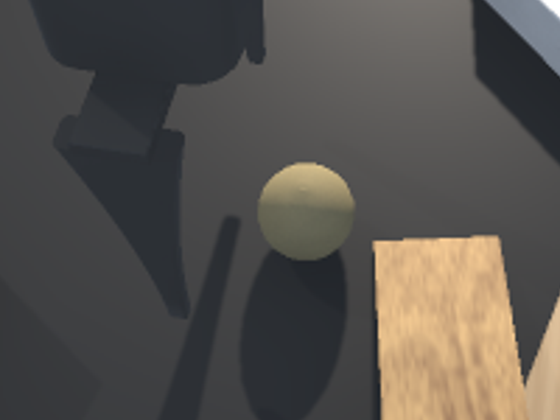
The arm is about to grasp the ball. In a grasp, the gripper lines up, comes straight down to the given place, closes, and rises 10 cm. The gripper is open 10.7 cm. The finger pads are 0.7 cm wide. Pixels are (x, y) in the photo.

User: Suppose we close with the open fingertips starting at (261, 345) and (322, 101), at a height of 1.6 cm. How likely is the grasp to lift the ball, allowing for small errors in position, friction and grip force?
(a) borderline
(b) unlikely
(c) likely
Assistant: c
